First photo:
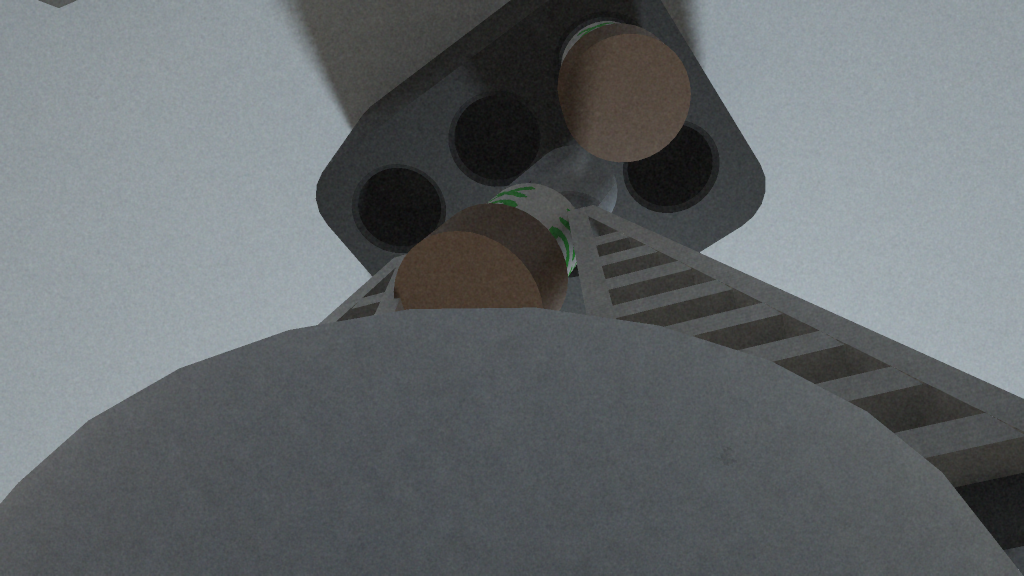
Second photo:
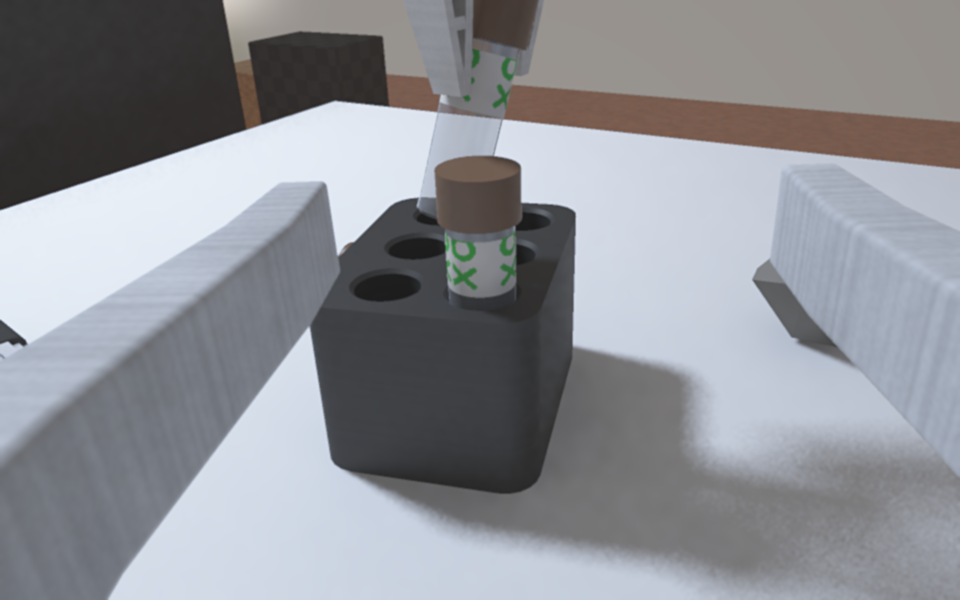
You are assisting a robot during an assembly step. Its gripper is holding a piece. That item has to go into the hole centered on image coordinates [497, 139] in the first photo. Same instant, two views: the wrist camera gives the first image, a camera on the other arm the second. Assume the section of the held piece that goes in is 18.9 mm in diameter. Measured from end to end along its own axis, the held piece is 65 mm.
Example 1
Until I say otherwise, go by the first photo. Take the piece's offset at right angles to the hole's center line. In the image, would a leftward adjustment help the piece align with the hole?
Yes

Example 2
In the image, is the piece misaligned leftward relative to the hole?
No

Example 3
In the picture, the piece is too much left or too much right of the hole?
Too much right

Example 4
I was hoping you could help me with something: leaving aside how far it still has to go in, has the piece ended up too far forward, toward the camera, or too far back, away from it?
back

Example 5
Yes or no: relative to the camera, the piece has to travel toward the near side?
Yes

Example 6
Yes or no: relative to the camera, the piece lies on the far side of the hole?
Yes

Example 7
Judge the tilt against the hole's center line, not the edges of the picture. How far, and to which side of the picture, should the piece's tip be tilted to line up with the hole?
17.7° to the left

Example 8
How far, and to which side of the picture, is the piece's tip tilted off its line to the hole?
17.7° to the right

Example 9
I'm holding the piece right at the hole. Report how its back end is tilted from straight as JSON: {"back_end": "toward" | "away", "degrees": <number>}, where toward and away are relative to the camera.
{"back_end": "toward", "degrees": 4.8}

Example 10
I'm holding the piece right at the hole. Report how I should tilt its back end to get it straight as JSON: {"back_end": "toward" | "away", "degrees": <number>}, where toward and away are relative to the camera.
{"back_end": "away", "degrees": 4.8}
